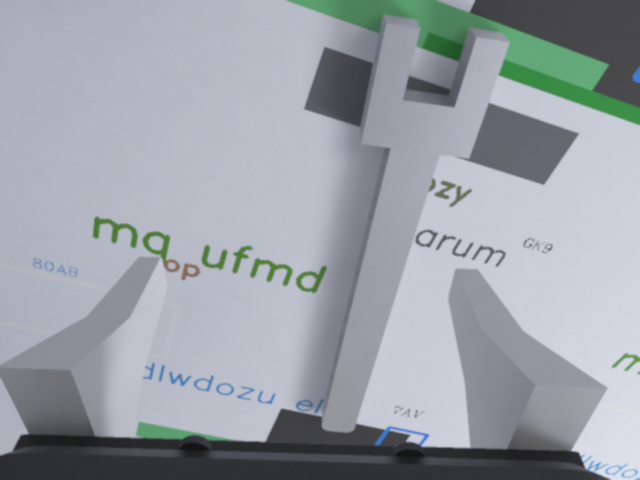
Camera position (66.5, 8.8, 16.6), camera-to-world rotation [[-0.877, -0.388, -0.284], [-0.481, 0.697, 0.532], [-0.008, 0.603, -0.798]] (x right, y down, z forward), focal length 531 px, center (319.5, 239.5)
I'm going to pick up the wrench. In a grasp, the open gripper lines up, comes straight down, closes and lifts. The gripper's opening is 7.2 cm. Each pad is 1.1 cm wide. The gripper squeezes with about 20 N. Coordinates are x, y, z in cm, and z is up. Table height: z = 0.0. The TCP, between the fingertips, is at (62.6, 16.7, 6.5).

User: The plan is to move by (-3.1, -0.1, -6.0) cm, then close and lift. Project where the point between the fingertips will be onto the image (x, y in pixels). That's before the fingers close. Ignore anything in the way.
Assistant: (392, 196)

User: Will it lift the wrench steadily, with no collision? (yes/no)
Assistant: yes

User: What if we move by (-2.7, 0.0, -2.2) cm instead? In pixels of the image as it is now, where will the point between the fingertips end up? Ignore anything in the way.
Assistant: (391, 263)

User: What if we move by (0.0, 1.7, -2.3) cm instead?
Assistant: (284, 264)

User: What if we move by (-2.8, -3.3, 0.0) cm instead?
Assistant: (481, 228)

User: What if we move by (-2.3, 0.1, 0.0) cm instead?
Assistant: (383, 313)
